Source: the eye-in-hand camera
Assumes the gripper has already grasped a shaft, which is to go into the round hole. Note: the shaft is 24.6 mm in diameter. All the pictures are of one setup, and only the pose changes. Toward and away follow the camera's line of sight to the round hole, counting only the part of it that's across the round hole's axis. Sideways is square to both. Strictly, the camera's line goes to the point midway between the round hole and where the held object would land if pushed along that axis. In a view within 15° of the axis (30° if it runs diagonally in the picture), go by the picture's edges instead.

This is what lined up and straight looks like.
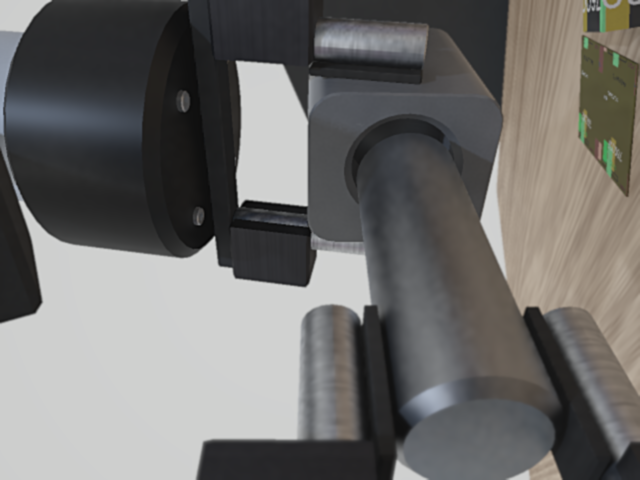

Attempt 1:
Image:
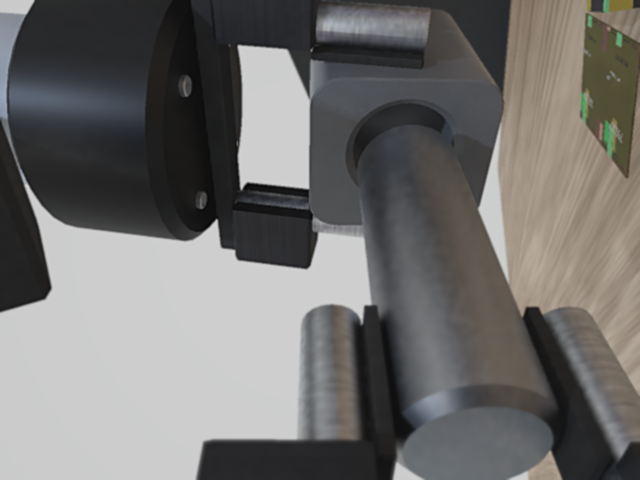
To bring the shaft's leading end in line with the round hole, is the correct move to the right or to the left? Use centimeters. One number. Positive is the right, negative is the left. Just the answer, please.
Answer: 0.03
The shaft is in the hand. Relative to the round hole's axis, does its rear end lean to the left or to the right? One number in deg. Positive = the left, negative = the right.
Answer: 0
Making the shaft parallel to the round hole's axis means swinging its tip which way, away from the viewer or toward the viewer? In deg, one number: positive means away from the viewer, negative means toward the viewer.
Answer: 0
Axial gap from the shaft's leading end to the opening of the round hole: 0.57 cm

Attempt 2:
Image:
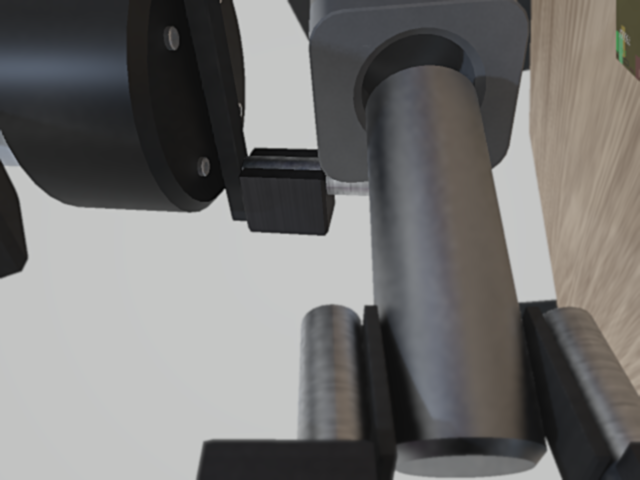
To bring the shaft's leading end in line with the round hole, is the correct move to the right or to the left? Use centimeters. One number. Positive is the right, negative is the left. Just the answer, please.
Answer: 0.04
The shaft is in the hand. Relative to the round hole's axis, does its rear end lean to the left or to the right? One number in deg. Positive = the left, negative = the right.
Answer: 8
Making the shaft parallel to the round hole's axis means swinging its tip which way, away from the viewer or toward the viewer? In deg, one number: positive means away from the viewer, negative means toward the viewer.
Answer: 16
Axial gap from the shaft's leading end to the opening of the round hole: 0.46 cm

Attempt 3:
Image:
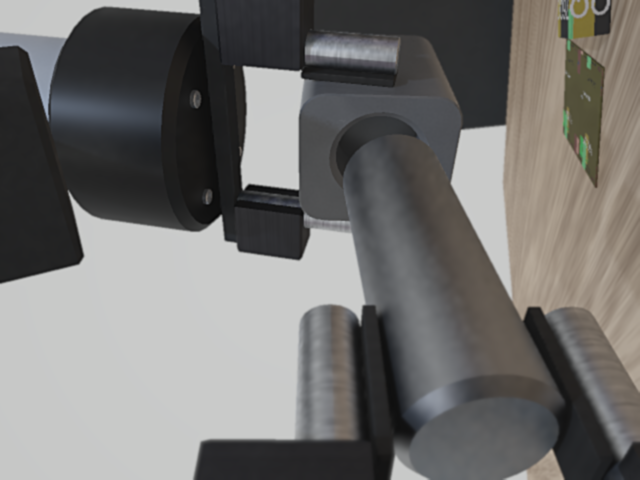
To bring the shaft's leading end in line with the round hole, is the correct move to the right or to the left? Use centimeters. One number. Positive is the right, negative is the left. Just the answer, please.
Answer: -0.24
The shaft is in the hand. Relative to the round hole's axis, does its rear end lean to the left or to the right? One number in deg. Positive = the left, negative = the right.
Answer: -5
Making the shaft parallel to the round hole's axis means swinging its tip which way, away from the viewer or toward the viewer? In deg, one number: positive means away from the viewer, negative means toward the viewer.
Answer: 0
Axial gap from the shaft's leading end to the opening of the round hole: 2.67 cm

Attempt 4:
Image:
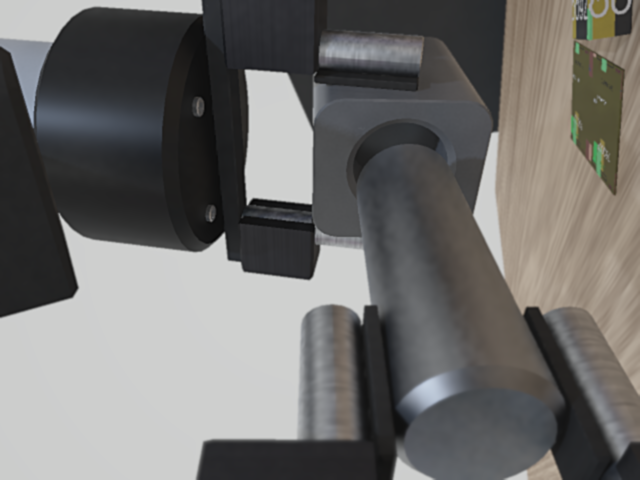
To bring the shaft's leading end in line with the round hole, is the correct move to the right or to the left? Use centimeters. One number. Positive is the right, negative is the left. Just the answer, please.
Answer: 0.04
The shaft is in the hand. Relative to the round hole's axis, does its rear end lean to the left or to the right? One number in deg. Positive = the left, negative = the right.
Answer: -1
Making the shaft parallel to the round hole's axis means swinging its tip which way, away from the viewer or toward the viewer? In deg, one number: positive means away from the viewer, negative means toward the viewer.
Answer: -3
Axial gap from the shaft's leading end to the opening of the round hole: 1.25 cm

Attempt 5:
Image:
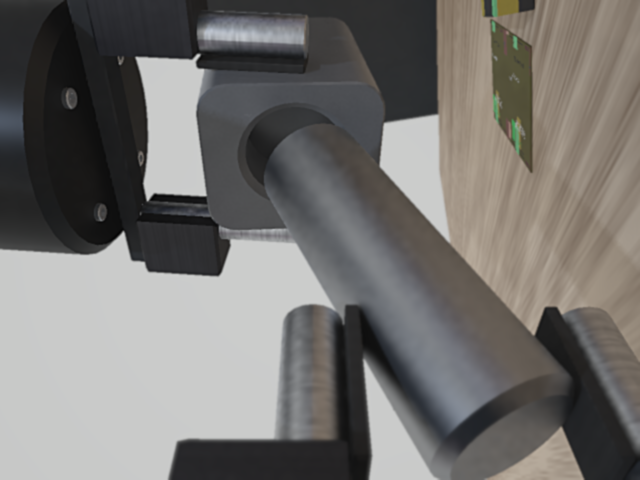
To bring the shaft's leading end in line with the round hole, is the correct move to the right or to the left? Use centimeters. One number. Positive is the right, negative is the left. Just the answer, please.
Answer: -0.33
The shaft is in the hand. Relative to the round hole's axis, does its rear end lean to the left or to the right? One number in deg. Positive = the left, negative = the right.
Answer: -17
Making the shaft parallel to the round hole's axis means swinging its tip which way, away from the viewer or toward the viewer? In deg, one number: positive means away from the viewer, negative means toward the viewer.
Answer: 6
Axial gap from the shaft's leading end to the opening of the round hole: 1.33 cm

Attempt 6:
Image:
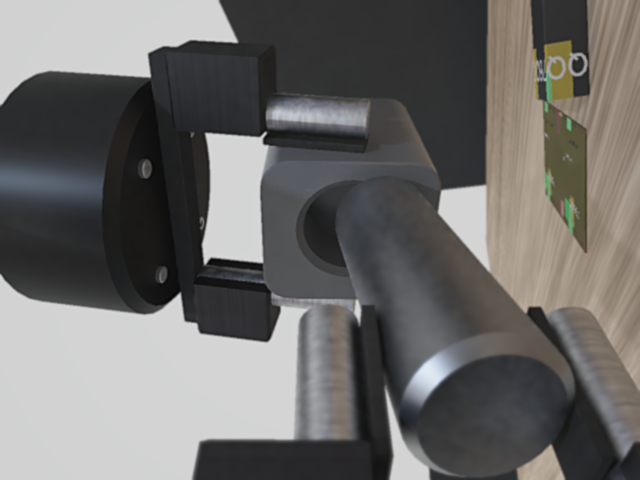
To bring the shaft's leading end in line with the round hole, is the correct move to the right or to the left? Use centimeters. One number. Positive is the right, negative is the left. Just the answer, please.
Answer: -0.82
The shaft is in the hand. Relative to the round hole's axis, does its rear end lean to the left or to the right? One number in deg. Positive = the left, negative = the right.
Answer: -6
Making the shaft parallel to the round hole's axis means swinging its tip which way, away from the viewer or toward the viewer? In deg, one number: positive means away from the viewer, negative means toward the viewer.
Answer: -7
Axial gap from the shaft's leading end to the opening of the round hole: 0.27 cm

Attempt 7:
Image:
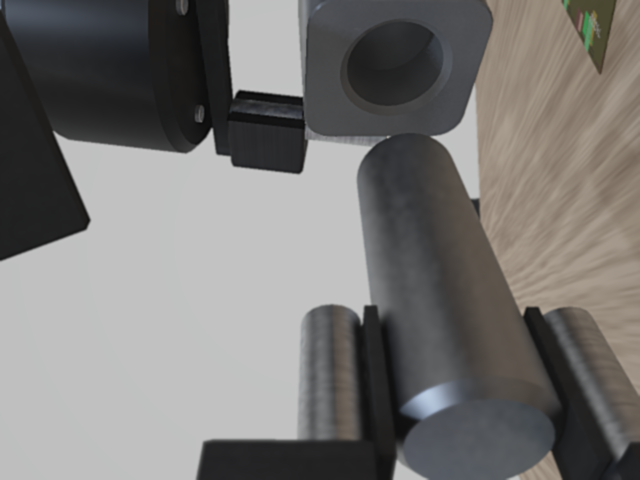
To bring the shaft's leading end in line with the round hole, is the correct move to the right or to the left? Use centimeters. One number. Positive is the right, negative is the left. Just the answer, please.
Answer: 0.37
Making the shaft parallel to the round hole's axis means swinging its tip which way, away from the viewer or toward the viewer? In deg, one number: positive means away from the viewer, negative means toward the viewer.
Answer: -16
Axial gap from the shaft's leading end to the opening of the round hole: 2.92 cm
